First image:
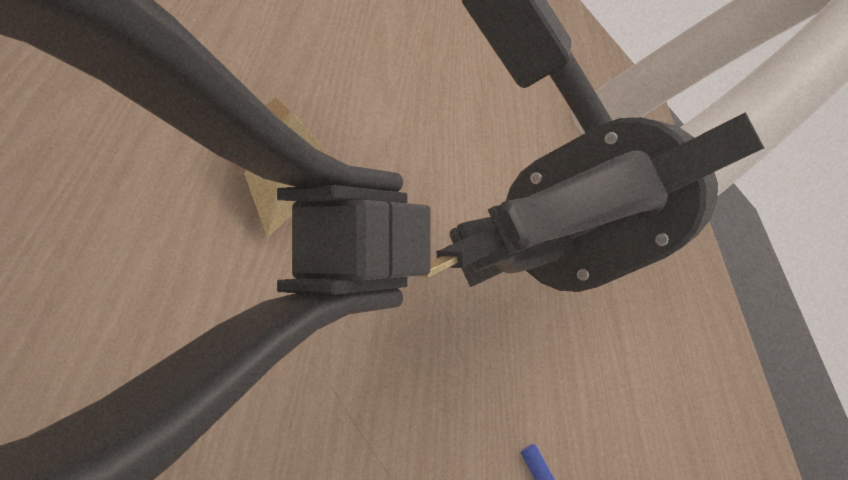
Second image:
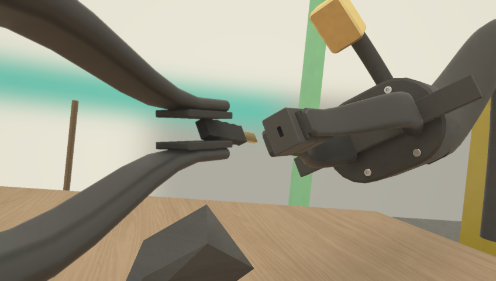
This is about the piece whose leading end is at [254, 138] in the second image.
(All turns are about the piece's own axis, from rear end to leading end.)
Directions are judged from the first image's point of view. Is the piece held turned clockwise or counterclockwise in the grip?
clockwise
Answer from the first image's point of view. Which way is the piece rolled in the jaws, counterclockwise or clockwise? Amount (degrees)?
clockwise, 25°
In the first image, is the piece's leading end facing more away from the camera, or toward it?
toward
